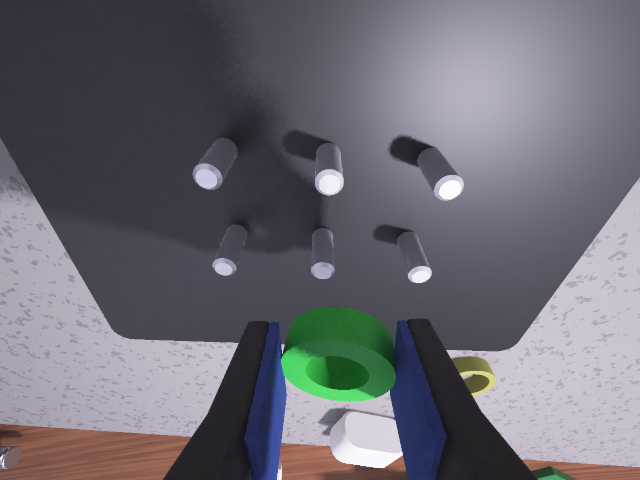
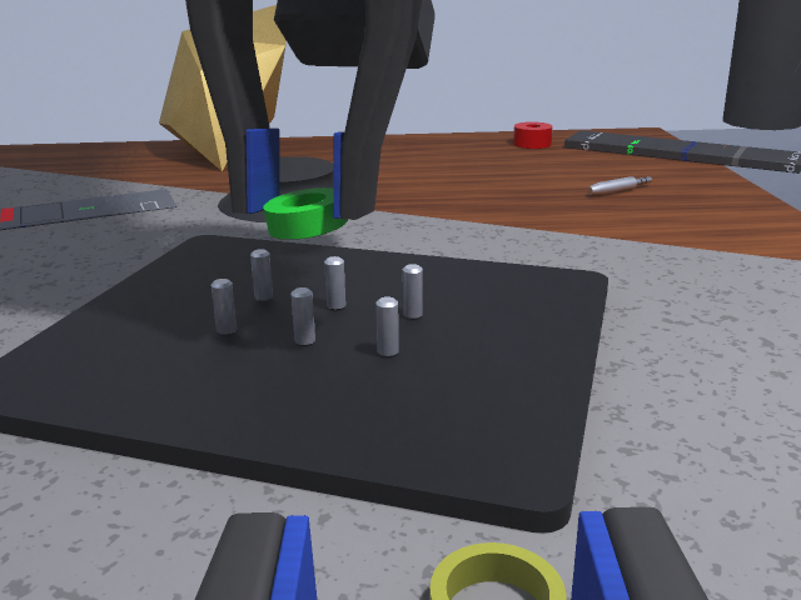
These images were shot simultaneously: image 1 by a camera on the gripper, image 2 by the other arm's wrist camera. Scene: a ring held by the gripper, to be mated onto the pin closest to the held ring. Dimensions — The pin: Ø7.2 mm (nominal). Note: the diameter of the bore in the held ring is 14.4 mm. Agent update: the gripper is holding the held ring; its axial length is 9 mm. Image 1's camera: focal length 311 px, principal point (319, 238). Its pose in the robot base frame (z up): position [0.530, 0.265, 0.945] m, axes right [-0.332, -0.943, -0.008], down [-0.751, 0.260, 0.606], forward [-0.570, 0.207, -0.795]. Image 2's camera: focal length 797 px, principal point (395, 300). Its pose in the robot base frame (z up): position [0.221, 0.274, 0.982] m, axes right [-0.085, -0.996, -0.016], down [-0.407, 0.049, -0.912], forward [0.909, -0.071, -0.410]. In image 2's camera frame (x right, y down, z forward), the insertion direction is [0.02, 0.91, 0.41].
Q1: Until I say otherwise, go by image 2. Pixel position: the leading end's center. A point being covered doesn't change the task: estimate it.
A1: (308, 225)
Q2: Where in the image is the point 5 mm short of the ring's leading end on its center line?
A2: (305, 211)
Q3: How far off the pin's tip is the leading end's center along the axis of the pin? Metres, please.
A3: 0.0233 m
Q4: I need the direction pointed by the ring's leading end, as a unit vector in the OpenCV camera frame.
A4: [0.14, 0.91, 0.39]
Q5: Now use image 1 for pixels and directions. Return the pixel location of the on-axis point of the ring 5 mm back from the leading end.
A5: (338, 358)
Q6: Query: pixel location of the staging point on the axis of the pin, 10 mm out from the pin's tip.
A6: (322, 298)
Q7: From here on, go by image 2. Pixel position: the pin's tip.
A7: (301, 290)
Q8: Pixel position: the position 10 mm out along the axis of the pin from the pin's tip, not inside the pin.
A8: (299, 262)
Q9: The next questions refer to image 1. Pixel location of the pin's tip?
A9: (322, 273)
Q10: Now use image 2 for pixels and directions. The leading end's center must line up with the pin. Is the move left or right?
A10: Left
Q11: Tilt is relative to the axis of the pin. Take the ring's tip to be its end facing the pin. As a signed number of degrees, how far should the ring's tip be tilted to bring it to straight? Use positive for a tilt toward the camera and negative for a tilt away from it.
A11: -1.9°
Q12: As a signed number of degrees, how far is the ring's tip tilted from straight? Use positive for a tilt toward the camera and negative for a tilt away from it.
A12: +1.9°
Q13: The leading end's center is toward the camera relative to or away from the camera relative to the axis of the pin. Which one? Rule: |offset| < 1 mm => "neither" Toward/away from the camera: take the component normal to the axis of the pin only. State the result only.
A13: Toward
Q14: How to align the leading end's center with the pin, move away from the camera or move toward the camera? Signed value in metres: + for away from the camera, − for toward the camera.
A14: 0.0020
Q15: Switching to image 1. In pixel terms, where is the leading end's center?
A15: (339, 340)
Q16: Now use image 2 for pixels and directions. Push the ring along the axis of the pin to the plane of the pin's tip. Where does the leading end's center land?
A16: (312, 292)
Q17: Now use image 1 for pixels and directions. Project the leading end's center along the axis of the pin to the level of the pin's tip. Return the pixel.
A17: (336, 274)
